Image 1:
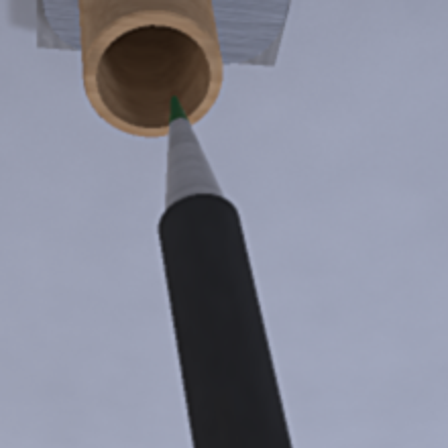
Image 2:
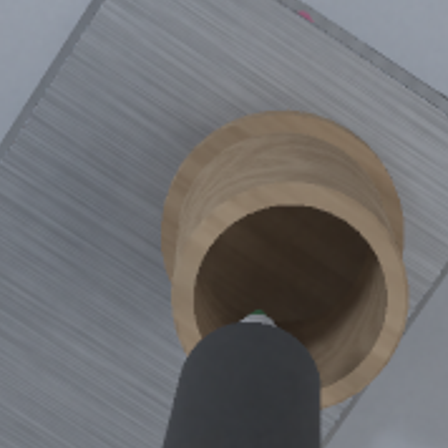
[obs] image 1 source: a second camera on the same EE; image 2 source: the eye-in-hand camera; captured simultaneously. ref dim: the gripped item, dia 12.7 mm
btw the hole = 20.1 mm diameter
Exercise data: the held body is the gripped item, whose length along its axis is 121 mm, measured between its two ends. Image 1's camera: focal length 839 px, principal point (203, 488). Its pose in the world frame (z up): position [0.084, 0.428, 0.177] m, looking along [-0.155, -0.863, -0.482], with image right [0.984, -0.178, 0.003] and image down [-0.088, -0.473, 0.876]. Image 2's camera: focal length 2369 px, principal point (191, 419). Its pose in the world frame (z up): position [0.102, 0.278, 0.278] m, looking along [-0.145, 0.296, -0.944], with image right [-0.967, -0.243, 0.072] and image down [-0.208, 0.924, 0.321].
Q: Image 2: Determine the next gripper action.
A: Swing the gripped item's back end 2.4° right, pivoting on its leading end. Shift the gripped item 3 mm right. Then slide it straight in.

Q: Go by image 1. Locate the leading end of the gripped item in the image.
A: (174, 99)

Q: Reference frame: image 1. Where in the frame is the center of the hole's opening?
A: (153, 79)

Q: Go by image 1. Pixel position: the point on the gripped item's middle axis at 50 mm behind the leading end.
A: (219, 328)

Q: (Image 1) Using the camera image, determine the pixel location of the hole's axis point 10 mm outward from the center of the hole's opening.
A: (158, 118)

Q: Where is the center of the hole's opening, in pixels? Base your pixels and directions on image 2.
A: (290, 300)

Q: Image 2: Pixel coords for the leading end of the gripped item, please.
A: (259, 315)

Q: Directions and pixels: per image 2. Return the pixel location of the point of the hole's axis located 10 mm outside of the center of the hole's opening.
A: (292, 322)

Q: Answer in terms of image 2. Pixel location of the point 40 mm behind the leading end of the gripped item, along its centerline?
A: (245, 422)

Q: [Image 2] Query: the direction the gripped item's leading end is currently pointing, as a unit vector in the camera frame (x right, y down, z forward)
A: [0.06, -0.27, 0.96]

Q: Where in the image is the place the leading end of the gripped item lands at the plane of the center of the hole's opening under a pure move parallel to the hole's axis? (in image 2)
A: (258, 300)

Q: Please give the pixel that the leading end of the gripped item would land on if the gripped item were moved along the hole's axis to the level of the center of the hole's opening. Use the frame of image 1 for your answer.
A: (170, 71)
